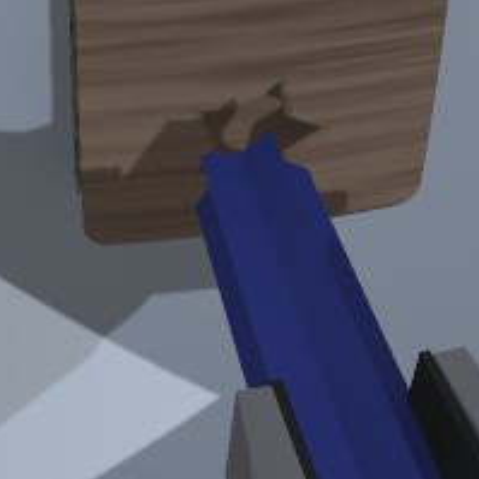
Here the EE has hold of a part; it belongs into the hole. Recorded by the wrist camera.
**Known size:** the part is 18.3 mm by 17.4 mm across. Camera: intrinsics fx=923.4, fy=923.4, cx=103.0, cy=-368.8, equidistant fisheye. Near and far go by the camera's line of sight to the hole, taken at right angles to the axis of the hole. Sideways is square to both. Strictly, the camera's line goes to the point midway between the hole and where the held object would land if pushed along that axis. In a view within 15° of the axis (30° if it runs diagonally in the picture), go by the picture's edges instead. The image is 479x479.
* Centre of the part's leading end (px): [247, 175]
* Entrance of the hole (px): [255, 140]
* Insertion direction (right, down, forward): [-0.09, -0.08, 0.99]
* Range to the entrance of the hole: 16.3 cm
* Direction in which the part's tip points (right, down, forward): [-0.10, -0.15, 0.98]
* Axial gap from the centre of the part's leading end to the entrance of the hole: 14 mm
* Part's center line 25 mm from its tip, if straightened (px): [288, 283]
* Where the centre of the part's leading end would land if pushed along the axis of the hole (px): [228, 127]
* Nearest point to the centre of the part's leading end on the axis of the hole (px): [275, 188]
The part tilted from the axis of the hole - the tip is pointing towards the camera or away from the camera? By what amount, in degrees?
4° towards
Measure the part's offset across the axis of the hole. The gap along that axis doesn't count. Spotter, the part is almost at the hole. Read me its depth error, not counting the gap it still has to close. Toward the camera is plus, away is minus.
+5 mm
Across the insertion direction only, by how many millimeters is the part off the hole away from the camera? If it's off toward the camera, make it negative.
-5 mm
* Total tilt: 4°
